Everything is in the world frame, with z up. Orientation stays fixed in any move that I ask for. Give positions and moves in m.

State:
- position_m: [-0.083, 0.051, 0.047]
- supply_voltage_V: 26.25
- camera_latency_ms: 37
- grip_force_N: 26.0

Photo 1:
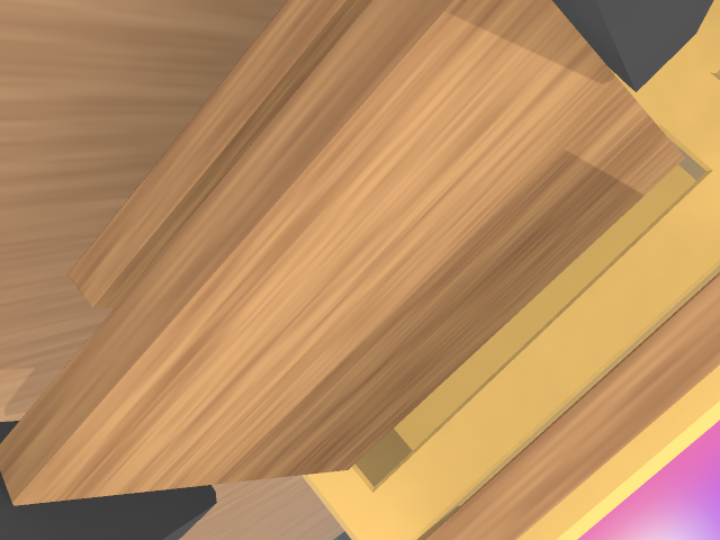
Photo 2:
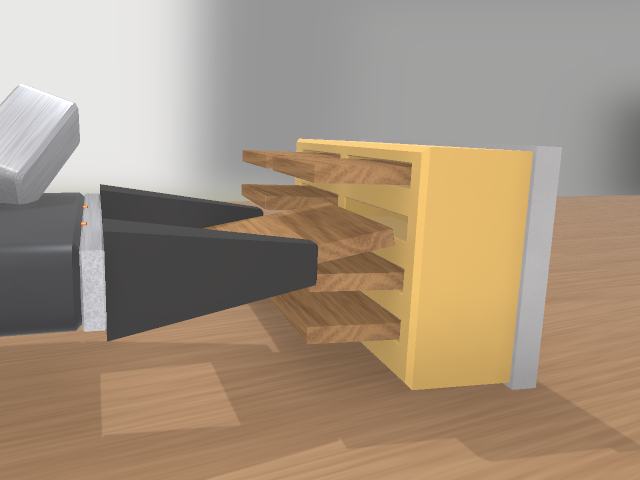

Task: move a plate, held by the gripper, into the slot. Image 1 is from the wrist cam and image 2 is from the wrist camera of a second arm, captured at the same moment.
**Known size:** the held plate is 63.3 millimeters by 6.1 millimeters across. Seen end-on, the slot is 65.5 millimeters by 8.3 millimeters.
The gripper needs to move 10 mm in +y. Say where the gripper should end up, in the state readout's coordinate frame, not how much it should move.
[-0.083, 0.061, 0.047]
